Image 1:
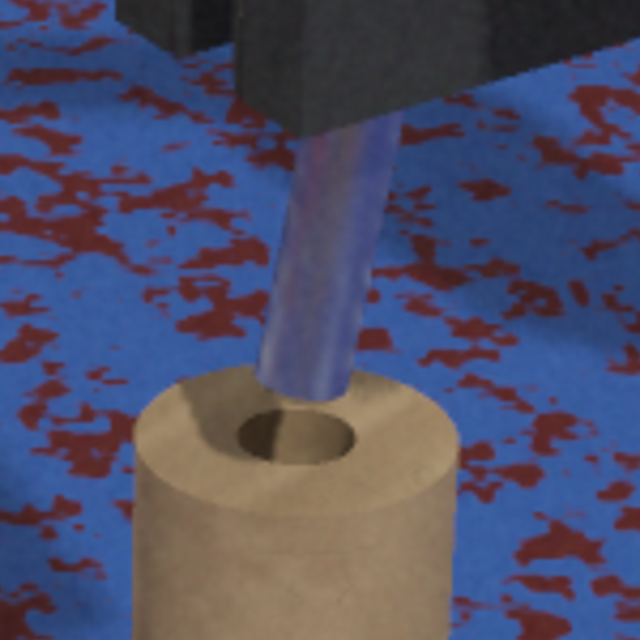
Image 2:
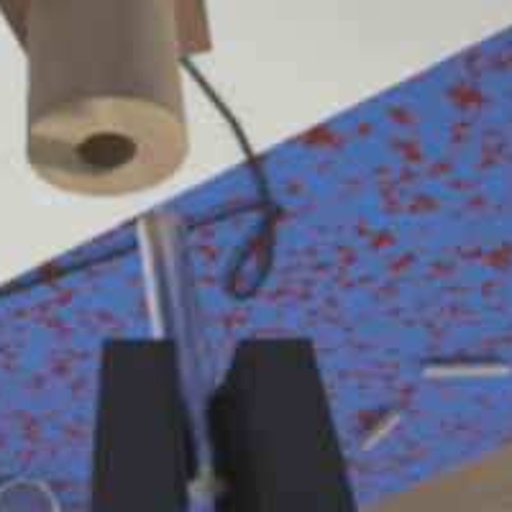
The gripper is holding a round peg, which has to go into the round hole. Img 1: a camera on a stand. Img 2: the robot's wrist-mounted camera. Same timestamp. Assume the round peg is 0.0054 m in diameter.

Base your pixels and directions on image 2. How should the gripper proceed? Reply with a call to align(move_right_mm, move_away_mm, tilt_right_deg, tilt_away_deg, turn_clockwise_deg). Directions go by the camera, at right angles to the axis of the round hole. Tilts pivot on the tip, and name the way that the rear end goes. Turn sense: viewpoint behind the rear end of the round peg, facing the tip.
align(-5.6, -4.8, -3, 9, 0)
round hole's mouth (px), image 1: (296, 436)
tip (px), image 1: (299, 391)
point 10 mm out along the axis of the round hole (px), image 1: (301, 284)
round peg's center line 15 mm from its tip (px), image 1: (347, 147)
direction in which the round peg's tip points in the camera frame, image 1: [-0.19, 0.88, 0.43]
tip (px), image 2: (160, 220)
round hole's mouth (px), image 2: (107, 150)
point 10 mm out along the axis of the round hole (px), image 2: (110, 223)
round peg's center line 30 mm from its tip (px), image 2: (202, 466)
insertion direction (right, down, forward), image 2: [0.00, -0.76, 0.65]
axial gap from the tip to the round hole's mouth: 0.007 m
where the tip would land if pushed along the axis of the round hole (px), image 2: (156, 171)
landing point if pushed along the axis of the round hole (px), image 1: (295, 497)
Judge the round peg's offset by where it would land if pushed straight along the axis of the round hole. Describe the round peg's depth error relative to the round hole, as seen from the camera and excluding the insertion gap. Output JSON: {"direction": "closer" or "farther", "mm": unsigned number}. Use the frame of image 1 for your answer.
{"direction": "closer", "mm": 7}
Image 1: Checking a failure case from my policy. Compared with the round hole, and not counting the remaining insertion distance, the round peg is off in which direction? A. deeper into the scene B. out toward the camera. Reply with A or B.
B
